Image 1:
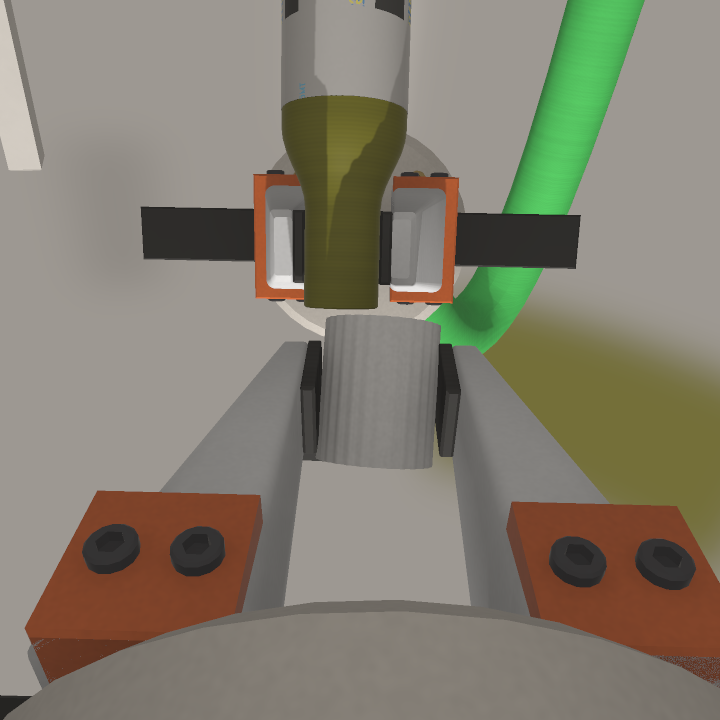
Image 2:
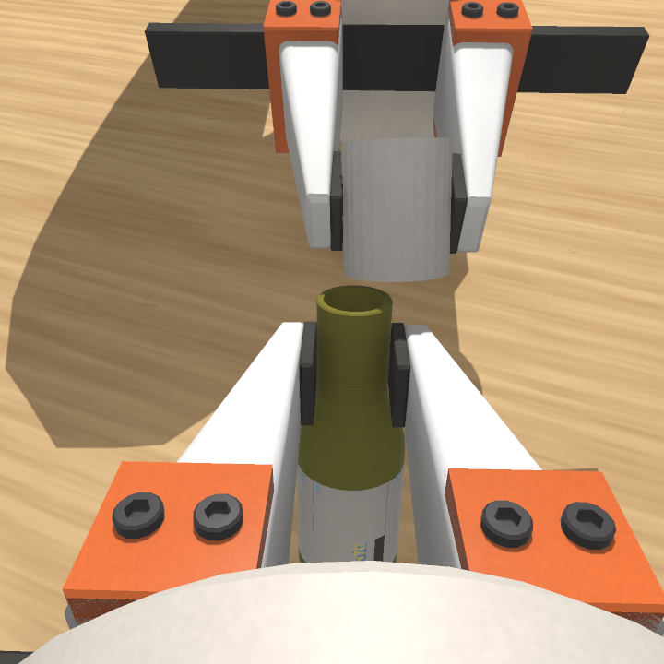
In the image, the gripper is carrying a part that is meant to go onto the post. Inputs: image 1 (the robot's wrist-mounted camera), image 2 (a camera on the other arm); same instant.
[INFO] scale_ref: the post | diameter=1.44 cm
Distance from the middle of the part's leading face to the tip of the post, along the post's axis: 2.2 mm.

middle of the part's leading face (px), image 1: (383, 323)
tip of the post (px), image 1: (340, 307)
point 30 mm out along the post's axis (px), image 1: (338, 457)
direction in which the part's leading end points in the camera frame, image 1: [0.07, -1.00, 0.06]
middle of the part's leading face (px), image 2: (396, 272)
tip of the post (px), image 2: (354, 298)
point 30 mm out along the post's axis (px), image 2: (359, 131)
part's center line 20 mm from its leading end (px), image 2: (396, 168)
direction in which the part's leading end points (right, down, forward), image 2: [0.03, 0.96, 0.26]
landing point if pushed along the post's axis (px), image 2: (395, 283)
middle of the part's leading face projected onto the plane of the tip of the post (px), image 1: (383, 310)

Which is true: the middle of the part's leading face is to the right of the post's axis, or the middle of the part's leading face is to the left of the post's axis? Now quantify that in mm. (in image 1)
right, 8.0 mm

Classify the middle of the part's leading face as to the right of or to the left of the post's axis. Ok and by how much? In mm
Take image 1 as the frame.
right, 8.0 mm

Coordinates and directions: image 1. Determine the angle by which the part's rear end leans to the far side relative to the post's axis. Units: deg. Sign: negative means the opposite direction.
-11

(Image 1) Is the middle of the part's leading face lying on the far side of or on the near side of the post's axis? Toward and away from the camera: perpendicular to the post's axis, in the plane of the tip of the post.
near side

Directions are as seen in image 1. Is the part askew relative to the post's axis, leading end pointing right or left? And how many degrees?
right, 3°

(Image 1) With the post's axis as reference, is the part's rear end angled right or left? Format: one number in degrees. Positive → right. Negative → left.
-3

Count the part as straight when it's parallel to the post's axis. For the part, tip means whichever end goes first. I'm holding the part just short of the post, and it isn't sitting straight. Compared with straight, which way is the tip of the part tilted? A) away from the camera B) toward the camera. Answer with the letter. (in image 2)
B

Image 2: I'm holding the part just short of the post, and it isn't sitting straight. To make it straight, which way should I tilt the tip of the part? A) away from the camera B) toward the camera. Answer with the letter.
A

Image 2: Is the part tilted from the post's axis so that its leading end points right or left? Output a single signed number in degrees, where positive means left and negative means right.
-3

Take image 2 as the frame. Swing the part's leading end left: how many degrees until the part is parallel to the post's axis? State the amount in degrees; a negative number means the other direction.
3
